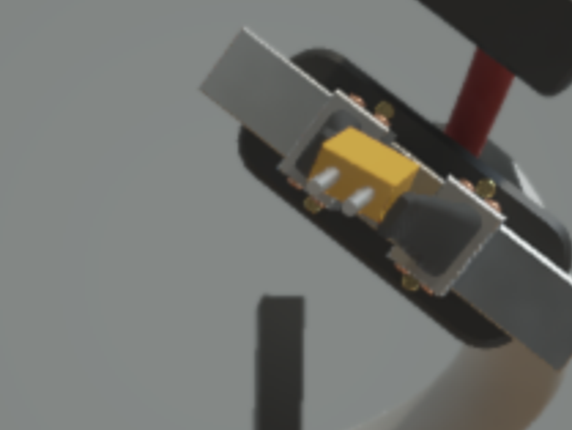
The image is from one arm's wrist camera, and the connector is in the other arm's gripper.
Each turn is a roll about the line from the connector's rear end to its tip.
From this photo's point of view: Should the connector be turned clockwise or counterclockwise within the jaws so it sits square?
clockwise
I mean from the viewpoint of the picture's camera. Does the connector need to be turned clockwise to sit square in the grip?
yes
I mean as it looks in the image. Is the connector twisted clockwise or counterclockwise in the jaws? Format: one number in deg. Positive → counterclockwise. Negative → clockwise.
9
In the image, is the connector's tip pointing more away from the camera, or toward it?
toward
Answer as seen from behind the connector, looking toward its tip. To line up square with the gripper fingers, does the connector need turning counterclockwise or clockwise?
counterclockwise
